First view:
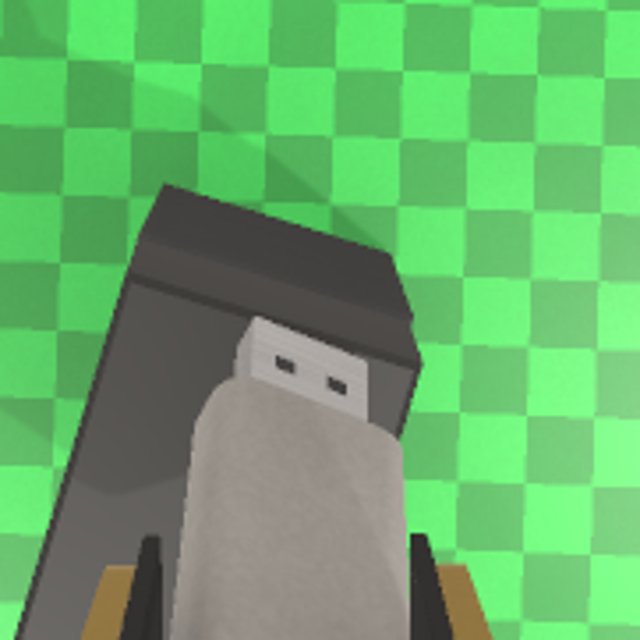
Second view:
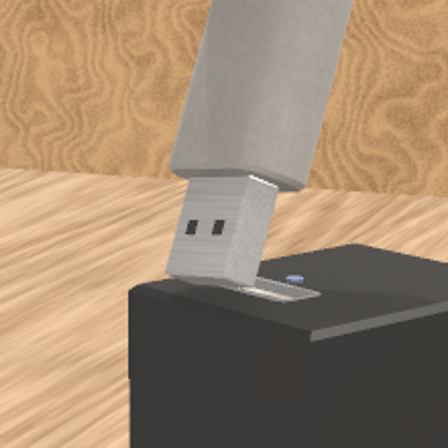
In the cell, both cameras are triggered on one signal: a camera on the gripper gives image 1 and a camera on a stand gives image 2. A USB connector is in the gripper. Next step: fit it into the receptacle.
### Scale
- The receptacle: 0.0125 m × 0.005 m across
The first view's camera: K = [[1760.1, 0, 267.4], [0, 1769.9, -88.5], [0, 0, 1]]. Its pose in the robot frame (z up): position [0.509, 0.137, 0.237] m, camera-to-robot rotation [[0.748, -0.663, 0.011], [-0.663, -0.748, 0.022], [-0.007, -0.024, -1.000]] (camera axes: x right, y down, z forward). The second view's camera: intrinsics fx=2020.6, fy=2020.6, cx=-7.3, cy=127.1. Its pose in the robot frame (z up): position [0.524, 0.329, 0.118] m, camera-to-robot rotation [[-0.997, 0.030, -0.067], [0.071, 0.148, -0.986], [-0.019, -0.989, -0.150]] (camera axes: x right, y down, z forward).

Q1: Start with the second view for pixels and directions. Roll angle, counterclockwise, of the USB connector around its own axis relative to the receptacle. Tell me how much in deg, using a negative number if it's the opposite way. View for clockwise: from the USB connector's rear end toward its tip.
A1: -8
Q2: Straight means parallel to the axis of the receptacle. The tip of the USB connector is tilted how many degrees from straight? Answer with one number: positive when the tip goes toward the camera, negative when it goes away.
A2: +21°
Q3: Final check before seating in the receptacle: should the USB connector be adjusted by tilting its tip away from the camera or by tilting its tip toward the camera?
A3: It should be adjusted by tilting its tip 21° away from the camera.
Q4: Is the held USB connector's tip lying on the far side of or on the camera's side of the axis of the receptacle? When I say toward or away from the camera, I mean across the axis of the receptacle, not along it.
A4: camera's side
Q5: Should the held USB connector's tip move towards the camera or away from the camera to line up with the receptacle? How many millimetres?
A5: 6.1 mm away
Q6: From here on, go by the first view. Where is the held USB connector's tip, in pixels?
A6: [302, 354]
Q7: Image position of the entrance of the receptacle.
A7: [279, 435]
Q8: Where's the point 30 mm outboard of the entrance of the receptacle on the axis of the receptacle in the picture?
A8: [279, 537]
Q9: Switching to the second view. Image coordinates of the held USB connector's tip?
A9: [208, 281]
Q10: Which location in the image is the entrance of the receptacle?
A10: [261, 287]
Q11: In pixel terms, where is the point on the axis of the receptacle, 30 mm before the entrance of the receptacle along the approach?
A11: [261, 31]
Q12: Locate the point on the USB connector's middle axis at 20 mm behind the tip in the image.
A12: [251, 115]
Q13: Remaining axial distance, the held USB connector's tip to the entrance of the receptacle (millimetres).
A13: 2.1 mm
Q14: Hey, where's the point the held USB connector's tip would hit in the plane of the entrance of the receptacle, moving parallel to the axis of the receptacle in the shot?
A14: [208, 299]
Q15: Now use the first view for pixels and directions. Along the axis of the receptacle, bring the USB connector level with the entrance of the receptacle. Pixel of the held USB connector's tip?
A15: [301, 349]
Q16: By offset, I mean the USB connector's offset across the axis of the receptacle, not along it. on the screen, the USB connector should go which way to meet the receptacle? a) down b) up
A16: a
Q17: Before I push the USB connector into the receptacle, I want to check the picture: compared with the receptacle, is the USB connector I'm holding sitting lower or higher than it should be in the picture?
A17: higher
